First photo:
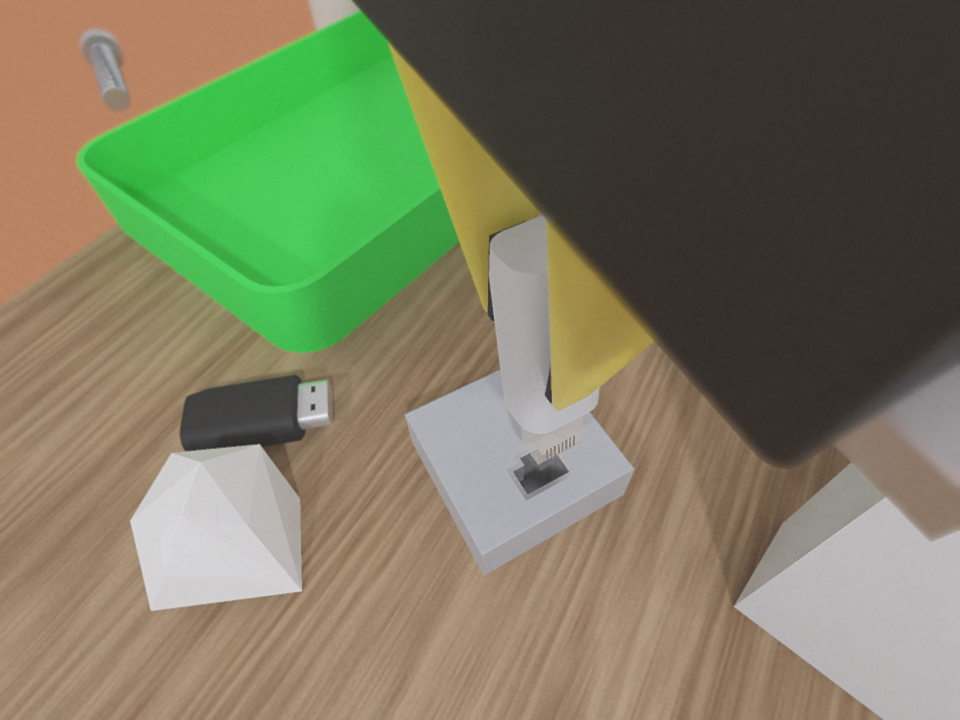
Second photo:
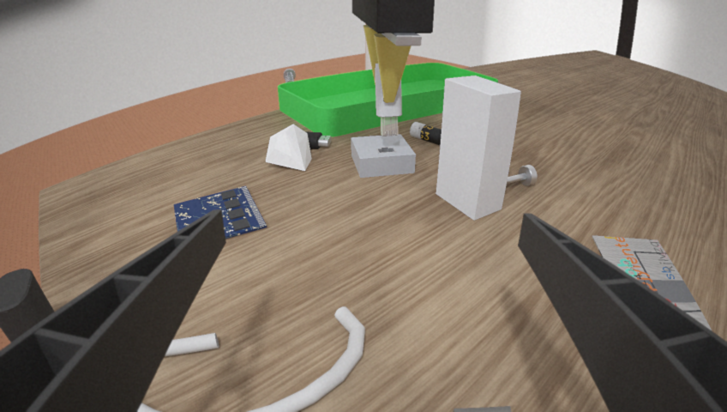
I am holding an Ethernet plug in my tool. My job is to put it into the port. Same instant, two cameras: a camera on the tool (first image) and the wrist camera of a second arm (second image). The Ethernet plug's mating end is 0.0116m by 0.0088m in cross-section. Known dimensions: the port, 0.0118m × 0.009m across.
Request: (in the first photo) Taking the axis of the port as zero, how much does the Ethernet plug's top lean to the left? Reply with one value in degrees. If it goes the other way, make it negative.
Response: 5.9

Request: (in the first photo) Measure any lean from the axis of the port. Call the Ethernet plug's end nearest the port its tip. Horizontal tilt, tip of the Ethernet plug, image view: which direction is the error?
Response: Right

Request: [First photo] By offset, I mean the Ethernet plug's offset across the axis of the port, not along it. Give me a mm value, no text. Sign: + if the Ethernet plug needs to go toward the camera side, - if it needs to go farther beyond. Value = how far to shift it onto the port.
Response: 1.5

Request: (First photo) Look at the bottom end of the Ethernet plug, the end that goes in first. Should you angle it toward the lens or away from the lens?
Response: away
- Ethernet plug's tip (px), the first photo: (552, 443)
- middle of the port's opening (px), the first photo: (541, 471)
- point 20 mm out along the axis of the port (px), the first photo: (546, 430)
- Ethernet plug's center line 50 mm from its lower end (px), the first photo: (546, 259)
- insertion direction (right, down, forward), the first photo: [0.03, 0.60, 0.80]
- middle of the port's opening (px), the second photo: (386, 150)
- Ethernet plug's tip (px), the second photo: (389, 135)
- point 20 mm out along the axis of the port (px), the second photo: (386, 125)
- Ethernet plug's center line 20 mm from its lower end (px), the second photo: (388, 108)
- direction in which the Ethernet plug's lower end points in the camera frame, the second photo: [0.04, 0.92, 0.39]
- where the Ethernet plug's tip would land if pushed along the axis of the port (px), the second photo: (389, 150)
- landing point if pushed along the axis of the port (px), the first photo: (548, 467)

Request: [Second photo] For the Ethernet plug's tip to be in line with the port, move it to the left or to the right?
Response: left
